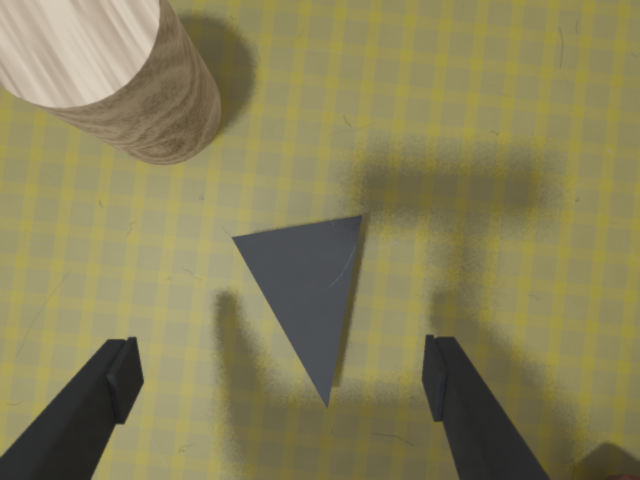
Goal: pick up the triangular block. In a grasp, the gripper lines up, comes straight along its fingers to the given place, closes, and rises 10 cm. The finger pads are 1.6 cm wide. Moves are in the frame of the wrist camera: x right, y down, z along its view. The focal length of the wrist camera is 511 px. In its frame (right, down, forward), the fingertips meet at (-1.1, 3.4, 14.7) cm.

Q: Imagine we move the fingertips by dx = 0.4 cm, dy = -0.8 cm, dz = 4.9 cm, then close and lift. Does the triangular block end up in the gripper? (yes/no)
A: no
